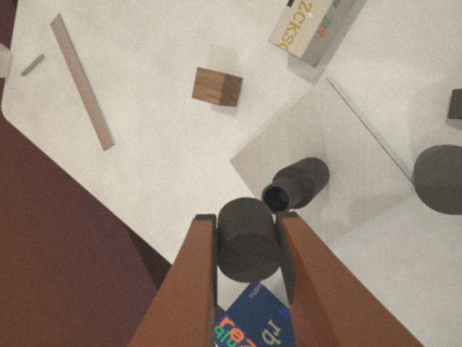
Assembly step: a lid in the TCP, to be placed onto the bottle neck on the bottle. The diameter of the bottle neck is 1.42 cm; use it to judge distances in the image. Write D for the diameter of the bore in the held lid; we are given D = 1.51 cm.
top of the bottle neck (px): (276, 199)
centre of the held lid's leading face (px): (244, 220)
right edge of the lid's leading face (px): (272, 216)
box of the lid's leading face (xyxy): [217, 196, 272, 241]
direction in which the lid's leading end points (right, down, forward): [-0.04, -0.46, 0.89]
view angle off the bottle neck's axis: 24°
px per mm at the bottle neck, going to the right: 2.2
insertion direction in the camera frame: [0.46, -0.16, 0.88]
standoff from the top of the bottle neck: 0.0302 m
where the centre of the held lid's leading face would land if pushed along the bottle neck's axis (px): (274, 199)
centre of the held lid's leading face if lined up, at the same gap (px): (247, 219)

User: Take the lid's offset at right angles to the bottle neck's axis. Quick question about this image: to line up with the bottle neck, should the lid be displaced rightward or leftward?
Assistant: It should be displaced rightward.

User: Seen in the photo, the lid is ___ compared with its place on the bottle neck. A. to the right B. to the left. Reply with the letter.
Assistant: B

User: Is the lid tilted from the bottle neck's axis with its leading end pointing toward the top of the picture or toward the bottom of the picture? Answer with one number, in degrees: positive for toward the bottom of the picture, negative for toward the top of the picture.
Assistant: -17

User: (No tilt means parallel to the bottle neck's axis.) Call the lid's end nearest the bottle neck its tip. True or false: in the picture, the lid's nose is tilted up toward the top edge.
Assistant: True

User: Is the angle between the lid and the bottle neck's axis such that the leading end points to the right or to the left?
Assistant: left

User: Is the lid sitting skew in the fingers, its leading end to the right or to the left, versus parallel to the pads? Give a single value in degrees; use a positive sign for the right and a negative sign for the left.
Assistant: 0
